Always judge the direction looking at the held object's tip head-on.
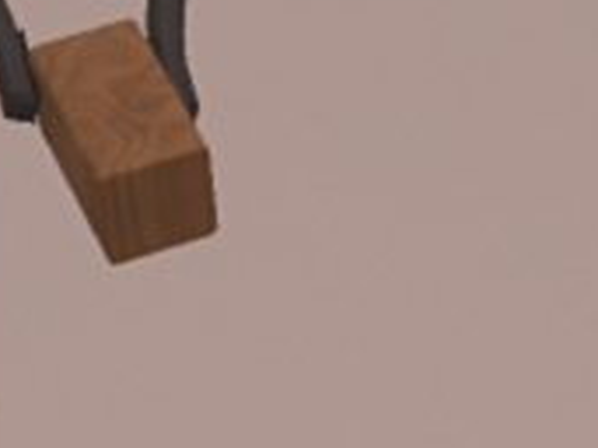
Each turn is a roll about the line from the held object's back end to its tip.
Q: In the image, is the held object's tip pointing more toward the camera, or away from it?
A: toward
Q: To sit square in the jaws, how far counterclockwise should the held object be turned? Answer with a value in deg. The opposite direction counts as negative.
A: -19
